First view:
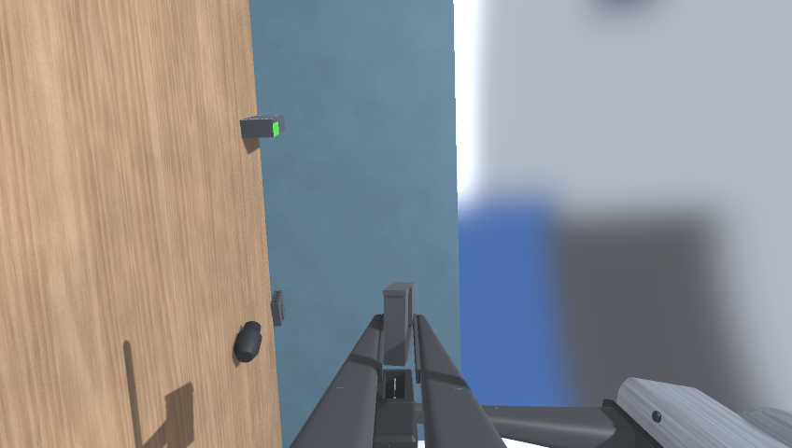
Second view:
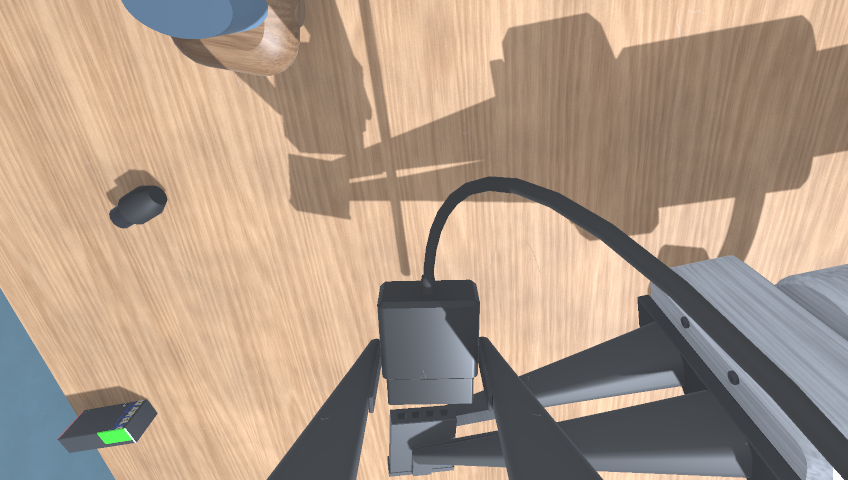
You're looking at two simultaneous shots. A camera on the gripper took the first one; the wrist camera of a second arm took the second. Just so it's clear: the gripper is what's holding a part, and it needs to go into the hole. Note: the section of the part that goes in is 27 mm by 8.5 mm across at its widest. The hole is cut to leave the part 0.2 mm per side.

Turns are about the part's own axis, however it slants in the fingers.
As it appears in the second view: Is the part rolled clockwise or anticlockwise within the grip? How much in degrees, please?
anticlockwise, 8°
